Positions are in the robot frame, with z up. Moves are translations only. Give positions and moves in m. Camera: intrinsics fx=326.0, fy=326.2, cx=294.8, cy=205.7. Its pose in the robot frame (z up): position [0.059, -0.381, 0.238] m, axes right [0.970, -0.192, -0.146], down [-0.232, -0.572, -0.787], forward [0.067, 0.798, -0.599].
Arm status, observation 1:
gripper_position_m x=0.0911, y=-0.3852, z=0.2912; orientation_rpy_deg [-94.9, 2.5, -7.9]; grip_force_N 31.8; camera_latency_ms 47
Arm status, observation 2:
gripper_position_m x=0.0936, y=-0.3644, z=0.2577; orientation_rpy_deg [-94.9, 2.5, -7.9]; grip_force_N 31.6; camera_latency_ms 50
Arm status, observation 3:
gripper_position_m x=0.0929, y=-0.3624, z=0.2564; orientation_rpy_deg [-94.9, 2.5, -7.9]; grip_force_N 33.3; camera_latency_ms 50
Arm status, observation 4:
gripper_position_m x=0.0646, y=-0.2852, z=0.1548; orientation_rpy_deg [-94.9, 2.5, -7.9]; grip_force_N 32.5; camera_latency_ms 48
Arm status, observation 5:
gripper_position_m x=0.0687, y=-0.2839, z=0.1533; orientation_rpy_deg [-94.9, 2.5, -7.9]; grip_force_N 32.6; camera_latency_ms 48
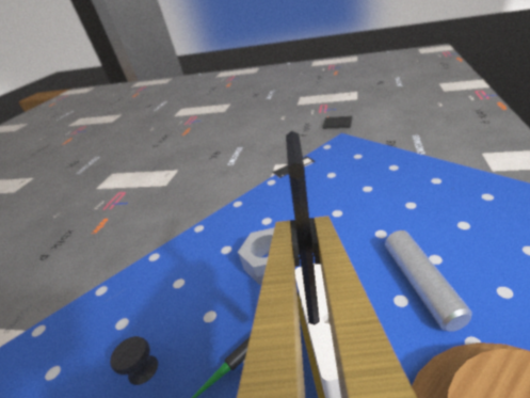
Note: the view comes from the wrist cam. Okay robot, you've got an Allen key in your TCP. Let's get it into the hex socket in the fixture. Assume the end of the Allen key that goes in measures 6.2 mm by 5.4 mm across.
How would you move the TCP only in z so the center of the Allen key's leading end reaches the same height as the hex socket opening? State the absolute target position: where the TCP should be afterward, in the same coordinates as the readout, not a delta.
x=0.0687, y=-0.2839, z=0.1430
